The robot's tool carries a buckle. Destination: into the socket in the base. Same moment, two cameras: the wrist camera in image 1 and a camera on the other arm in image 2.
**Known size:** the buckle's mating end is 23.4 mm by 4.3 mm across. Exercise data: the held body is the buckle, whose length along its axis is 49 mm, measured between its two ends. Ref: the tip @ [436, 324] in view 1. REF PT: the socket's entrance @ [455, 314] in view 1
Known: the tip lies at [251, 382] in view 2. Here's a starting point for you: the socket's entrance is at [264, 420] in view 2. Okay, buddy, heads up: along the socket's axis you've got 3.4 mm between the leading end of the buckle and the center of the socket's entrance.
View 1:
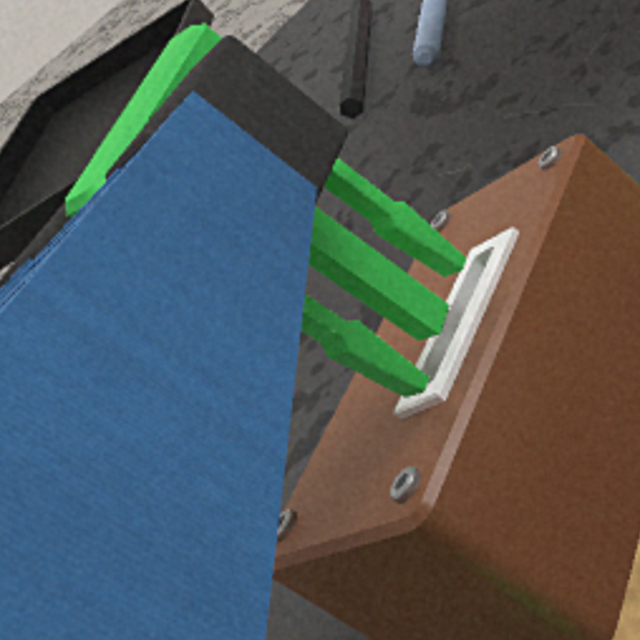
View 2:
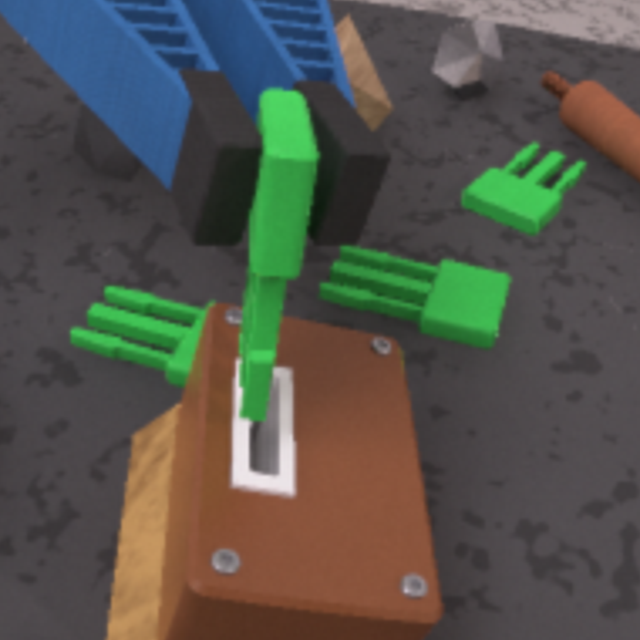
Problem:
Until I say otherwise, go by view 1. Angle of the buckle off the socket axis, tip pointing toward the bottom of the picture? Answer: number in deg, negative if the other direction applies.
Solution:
-1

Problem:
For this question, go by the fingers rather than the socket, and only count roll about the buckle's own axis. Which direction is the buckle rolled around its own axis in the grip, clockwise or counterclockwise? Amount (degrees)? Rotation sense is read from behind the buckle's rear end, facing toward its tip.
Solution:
19° clockwise

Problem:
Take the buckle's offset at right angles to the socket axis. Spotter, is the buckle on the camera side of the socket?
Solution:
Yes

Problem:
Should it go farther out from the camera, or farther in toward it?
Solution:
Farther out from the camera, 5.8 mm.

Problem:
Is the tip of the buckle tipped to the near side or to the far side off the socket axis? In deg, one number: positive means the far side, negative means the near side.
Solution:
11

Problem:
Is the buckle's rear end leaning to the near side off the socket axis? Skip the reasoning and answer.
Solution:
Yes
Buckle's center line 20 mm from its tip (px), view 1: [325, 245]
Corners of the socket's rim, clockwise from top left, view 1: [474, 255], [495, 244], [432, 382], [410, 391]
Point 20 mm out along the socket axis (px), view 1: [346, 230]
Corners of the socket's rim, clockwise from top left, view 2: [251, 369], [279, 375], [280, 477], [249, 472]
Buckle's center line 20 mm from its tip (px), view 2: [264, 284]
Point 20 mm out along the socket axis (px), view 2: [297, 337]
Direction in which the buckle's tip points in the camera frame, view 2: [-0.14, 0.86, 0.49]
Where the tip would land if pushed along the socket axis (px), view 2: [246, 395]
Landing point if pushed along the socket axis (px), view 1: [455, 339]

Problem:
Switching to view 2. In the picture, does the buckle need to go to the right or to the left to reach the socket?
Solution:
It needs to go to the right.

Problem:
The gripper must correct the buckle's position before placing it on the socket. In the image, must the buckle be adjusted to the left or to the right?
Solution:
To the right
